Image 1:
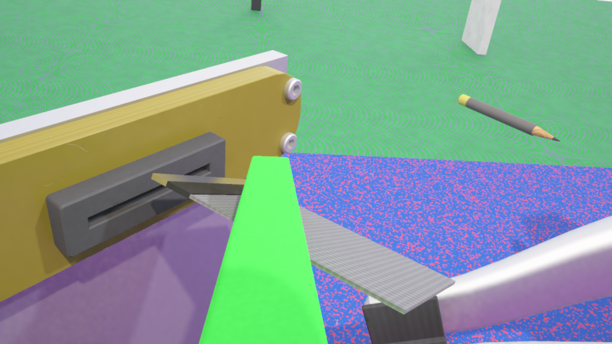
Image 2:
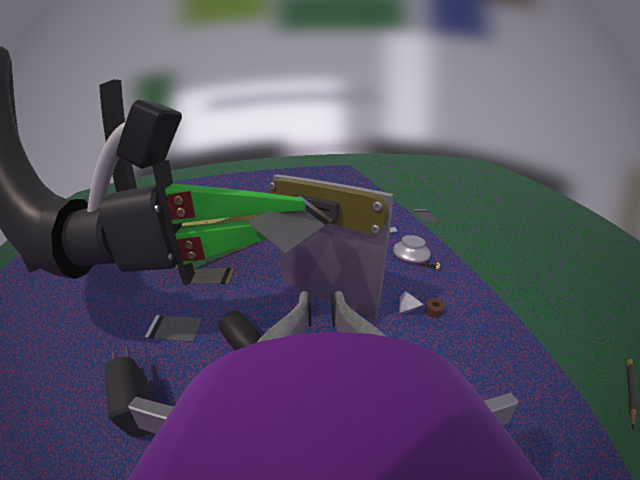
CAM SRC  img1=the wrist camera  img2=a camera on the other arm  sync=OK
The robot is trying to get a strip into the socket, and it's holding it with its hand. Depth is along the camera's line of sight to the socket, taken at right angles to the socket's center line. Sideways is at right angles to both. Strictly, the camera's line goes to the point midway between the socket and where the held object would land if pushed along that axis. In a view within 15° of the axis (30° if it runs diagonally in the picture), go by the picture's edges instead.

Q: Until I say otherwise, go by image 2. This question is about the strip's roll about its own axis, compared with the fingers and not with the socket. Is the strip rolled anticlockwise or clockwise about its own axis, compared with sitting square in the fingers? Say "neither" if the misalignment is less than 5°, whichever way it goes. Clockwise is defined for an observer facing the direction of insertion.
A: clockwise

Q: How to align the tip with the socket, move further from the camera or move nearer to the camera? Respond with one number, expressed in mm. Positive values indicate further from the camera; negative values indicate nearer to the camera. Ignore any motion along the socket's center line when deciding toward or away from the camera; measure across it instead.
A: 8.1

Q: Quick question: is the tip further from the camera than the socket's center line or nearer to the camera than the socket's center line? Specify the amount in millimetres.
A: nearer, 8.1 mm

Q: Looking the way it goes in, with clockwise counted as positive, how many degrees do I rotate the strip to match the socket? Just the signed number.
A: -26

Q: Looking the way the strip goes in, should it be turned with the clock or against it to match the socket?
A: Against it

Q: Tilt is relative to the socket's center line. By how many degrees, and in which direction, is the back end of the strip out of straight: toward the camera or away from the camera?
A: 3°, toward the camera

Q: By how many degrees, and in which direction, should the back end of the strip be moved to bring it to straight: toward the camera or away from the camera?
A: 3°, away from the camera
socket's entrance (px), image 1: (156, 192)
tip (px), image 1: (204, 178)
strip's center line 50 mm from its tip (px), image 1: (421, 289)
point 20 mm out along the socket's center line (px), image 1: (222, 235)
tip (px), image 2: (315, 208)
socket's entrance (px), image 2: (312, 207)
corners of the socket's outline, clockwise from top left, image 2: (296, 202), (330, 210), (330, 213), (296, 205)
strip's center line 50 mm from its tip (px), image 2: (268, 235)
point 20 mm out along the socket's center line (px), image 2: (295, 216)
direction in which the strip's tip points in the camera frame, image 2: [0.52, -0.42, 0.74]
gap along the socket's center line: 6.5 mm
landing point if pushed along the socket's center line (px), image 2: (320, 205)
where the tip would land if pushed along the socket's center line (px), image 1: (184, 167)

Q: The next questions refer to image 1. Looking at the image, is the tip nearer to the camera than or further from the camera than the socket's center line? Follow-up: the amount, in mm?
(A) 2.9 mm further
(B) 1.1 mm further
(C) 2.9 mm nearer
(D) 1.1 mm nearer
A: A

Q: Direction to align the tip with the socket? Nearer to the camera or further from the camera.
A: nearer

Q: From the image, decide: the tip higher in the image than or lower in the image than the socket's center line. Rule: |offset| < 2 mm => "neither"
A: higher

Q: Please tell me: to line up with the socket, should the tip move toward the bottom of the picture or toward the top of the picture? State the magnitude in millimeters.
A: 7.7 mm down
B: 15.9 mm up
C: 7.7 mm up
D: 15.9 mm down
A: A
